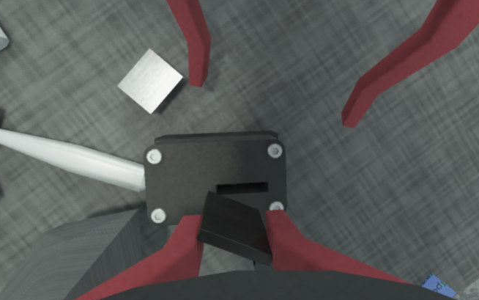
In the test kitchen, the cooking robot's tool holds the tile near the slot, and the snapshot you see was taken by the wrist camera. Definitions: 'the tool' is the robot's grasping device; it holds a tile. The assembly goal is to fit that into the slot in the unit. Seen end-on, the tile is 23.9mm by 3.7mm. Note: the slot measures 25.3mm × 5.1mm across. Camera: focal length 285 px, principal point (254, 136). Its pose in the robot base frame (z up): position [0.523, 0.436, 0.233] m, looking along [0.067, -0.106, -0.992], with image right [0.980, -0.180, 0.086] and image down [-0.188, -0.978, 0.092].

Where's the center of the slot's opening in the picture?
(242, 188)

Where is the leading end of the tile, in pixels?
(232, 203)

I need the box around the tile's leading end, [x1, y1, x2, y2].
[205, 190, 258, 217]

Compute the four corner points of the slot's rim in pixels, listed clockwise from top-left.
(215, 184), (267, 181), (268, 192), (215, 195)

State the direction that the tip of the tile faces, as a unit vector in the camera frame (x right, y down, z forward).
[-0.10, -0.08, 0.99]

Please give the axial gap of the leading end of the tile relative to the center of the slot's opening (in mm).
12 mm

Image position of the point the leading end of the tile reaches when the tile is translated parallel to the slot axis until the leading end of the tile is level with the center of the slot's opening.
(232, 195)

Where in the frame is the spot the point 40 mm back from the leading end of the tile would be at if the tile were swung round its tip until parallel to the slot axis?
(233, 247)

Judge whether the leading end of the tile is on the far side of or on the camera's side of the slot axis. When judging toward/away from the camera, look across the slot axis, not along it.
Far side

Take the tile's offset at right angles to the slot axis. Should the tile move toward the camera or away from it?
toward

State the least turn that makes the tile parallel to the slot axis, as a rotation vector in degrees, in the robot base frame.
[0, -1, 0]

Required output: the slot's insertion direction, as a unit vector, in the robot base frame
[0.00, 0.00, -1.00]

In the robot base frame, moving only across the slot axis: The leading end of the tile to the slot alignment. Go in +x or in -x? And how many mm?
+x, 5 mm

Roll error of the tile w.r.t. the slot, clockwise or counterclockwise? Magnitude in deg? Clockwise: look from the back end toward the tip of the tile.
Clockwise, 25 deg

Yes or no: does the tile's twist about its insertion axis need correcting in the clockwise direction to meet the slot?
No

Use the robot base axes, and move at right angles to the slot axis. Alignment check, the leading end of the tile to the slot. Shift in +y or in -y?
+y

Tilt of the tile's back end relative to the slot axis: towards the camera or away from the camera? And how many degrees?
Towards, 1 deg

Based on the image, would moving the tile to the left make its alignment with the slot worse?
Yes

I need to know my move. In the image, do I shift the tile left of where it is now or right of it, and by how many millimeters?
Right of it, 5 mm

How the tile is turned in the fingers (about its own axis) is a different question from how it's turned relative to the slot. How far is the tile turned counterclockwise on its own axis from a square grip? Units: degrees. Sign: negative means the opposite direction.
-25
